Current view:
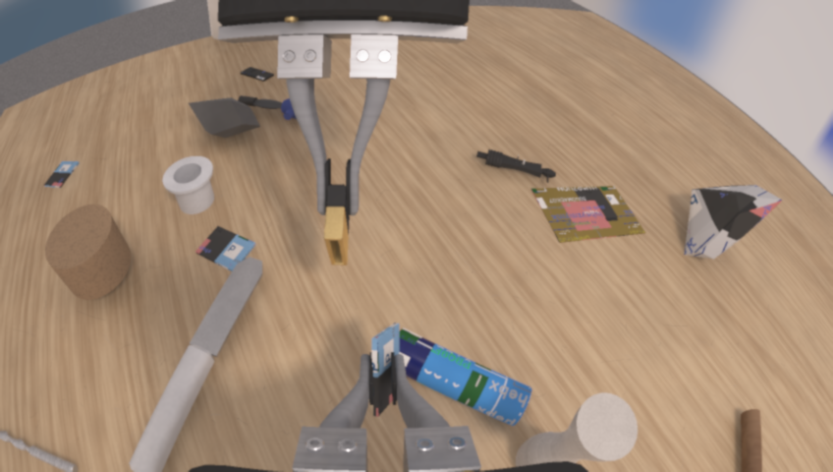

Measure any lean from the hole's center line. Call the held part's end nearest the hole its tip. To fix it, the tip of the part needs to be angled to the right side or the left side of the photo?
It needs to be angled to the right side.
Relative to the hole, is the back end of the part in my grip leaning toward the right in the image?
Yes
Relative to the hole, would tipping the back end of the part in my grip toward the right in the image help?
No
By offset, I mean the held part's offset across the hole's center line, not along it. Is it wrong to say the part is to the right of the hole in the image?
No
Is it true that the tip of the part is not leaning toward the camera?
No
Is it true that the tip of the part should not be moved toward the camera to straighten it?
Yes
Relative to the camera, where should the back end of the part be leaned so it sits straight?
Toward the camera
